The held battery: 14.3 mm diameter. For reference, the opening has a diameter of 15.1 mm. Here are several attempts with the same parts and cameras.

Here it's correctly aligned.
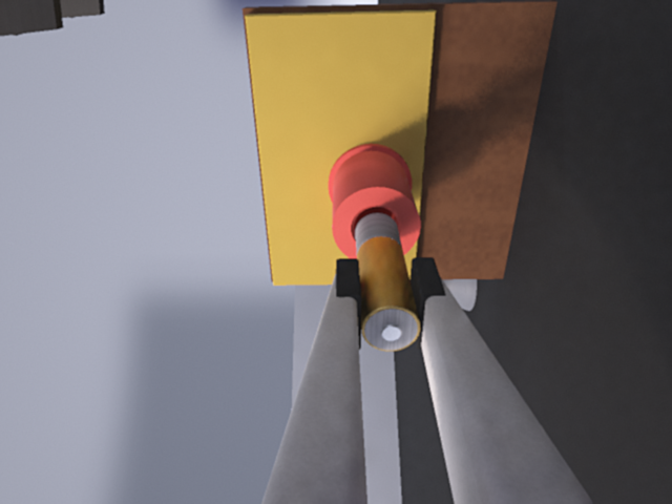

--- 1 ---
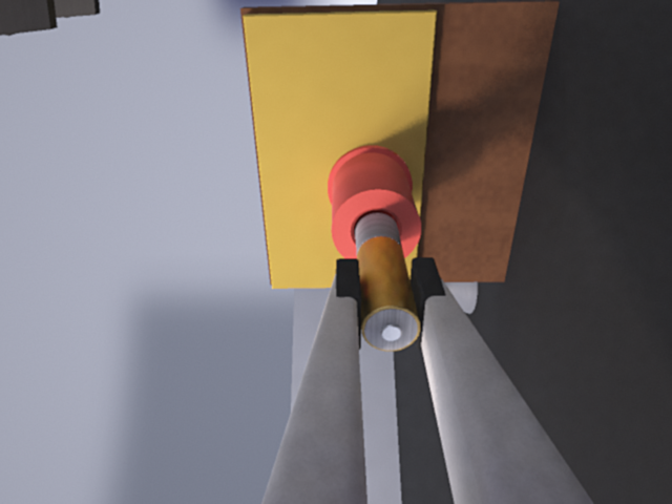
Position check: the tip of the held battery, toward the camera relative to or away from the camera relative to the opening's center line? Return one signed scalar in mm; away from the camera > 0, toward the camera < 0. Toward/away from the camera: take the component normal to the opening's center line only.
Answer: 0.3
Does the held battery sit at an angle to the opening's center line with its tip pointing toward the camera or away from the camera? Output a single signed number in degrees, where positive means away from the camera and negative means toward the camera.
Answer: 0
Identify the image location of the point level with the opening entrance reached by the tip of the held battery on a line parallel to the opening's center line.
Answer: (376,231)

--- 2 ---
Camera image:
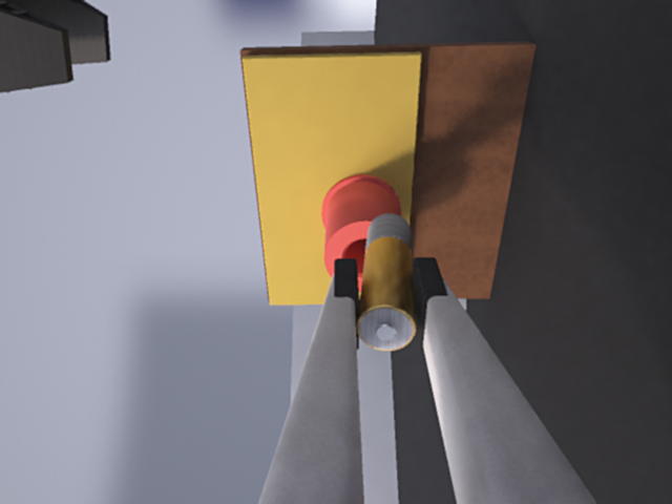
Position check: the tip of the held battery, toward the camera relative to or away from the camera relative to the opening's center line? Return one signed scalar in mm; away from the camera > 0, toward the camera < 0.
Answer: -12.8
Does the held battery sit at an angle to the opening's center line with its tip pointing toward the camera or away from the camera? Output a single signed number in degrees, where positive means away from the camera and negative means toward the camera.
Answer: 1
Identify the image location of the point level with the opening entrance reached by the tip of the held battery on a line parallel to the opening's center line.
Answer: (387,223)

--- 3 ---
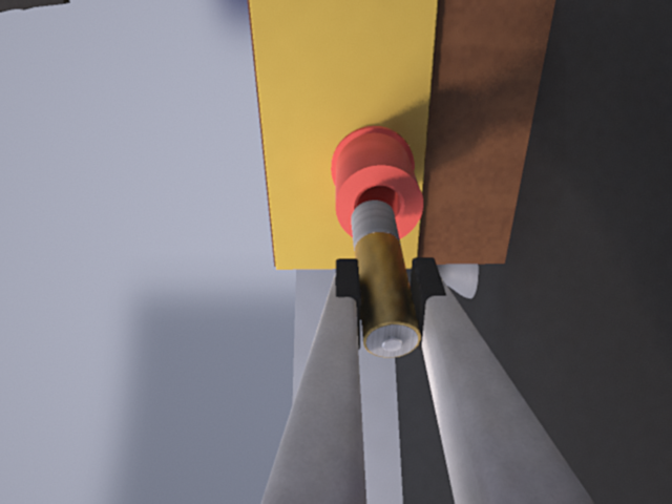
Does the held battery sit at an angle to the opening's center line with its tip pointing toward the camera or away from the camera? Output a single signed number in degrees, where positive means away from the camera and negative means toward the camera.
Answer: -11
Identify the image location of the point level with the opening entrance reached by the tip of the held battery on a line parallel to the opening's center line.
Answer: (371,207)

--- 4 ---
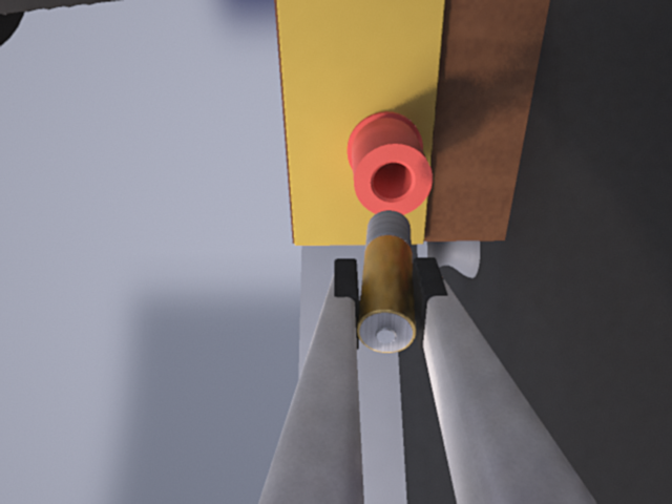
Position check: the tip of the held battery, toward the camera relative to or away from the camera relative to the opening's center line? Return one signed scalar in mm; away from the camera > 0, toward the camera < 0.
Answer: 2.8
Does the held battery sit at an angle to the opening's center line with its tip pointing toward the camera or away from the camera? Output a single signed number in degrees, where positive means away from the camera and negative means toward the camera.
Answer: -1
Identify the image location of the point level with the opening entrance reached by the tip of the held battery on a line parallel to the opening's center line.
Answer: (381,191)

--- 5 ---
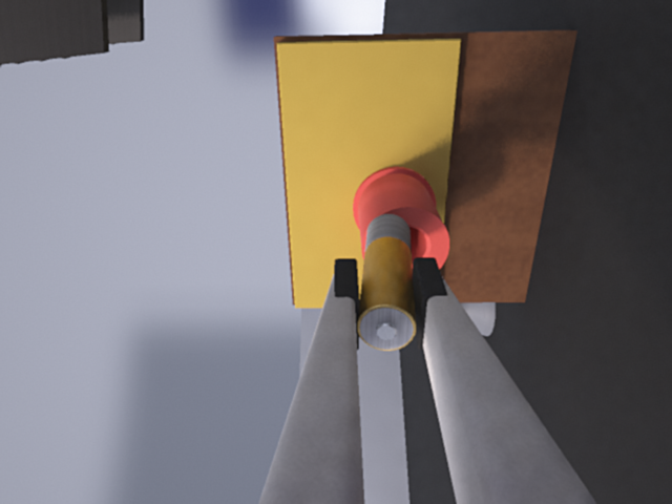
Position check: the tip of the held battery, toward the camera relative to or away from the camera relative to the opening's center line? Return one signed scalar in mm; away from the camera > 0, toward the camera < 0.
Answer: -7.5
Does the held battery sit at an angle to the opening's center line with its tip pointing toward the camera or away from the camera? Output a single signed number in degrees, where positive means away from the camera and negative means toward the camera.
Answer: -2
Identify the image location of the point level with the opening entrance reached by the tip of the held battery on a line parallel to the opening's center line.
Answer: (388,231)

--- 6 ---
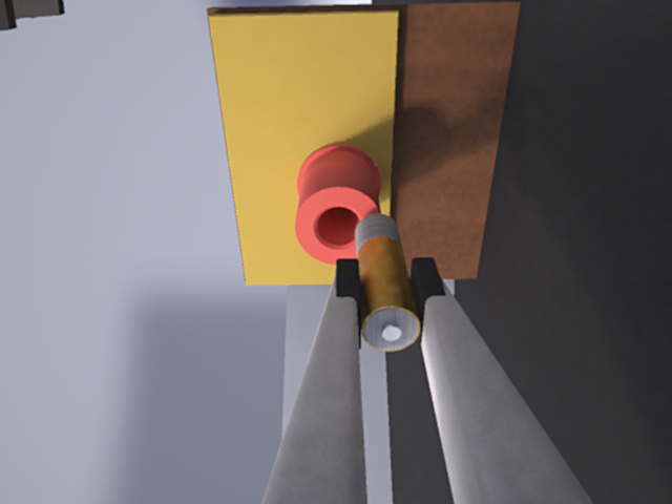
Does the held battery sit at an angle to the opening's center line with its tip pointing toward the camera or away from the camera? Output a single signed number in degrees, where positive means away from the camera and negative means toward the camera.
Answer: 0
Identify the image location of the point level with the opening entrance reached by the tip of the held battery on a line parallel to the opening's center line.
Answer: (376,227)

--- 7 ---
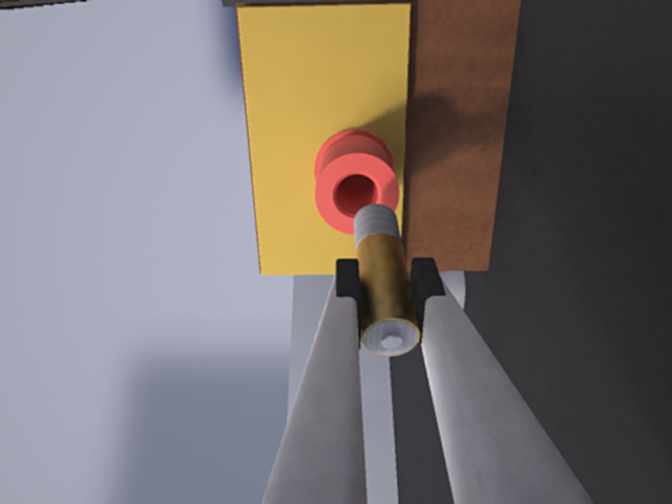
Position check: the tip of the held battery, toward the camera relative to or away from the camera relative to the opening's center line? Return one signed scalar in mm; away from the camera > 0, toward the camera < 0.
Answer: 5.4
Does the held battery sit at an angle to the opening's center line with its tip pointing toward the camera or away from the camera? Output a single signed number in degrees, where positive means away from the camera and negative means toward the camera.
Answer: -15
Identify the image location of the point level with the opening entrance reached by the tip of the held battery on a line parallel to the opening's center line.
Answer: (372,207)
